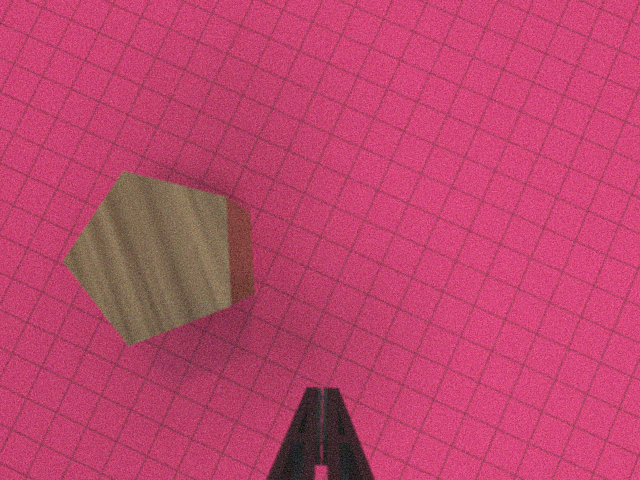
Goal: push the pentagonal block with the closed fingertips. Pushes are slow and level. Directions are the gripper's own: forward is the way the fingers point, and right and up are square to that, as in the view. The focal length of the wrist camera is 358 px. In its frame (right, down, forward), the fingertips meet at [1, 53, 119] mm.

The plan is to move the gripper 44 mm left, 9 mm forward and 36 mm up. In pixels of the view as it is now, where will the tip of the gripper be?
[193, 283]

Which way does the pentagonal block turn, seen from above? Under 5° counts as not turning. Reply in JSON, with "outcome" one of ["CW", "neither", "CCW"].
{"outcome": "neither"}
